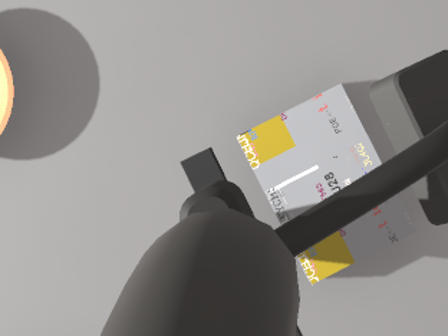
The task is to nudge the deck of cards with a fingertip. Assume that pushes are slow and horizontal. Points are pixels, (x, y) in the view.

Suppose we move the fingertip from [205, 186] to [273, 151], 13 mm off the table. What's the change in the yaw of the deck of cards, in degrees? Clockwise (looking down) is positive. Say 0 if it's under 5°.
13
